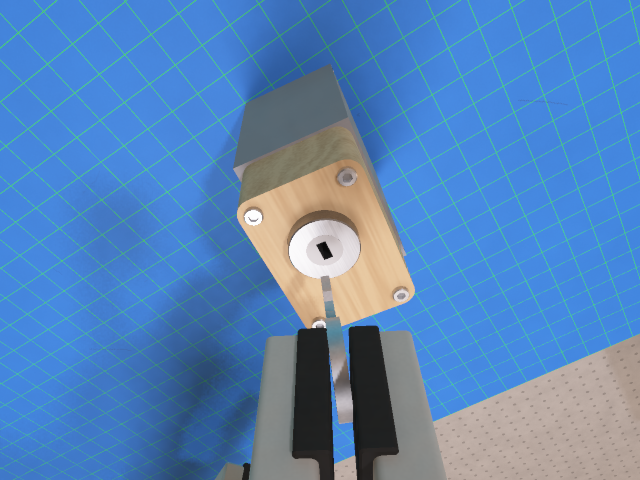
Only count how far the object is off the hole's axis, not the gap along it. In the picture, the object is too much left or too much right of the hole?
Too much left
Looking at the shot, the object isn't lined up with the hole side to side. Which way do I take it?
Right
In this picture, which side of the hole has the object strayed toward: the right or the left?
It has strayed toward the left.
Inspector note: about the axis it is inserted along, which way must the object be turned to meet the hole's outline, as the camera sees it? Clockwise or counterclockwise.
counterclockwise
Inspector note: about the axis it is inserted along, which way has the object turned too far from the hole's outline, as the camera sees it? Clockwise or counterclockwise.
clockwise
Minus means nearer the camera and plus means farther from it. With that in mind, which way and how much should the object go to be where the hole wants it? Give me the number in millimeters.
-1.5 mm
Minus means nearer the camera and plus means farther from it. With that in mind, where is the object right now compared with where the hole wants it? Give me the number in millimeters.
+1.5 mm
